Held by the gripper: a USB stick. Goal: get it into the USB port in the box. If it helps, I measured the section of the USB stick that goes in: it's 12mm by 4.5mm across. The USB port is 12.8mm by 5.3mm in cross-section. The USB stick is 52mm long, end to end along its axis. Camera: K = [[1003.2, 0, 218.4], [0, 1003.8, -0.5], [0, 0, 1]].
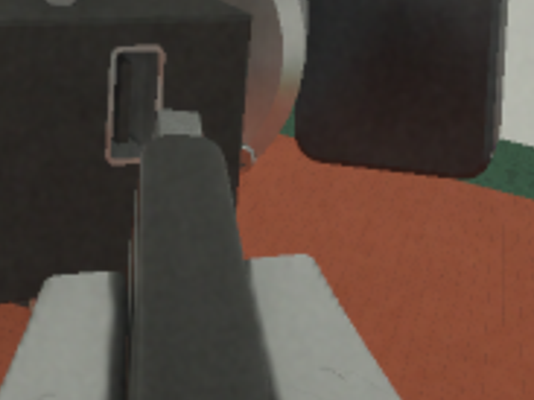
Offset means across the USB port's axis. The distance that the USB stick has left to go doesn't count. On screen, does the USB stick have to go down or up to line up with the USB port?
Up

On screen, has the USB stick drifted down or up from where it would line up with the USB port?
Down

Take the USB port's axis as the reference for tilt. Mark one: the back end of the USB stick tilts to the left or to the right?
left

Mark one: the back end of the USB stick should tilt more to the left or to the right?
right

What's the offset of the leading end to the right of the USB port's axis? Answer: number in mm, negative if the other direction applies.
-0.1

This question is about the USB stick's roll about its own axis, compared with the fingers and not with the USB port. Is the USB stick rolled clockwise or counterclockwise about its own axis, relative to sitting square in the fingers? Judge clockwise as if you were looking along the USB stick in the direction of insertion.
Clockwise

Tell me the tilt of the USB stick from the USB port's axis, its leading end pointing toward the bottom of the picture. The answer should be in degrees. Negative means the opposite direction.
-3

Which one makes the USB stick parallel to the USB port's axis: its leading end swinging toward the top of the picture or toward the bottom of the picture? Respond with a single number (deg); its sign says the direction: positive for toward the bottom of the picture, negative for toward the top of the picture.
+3

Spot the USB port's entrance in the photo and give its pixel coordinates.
[134, 105]

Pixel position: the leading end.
[171, 162]

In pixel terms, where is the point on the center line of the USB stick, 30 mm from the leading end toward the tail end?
[183, 327]

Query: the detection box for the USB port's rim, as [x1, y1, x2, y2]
[110, 50, 159, 160]

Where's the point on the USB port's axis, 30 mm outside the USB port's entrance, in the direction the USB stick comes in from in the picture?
[253, 201]

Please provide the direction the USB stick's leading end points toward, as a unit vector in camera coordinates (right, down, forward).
[-0.08, -0.26, 0.96]

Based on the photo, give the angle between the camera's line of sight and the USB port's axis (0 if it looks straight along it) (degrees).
27°

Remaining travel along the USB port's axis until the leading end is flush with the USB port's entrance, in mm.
11.2 mm

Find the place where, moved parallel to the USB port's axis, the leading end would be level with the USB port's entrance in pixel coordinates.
[134, 130]

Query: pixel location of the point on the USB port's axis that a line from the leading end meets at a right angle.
[172, 135]
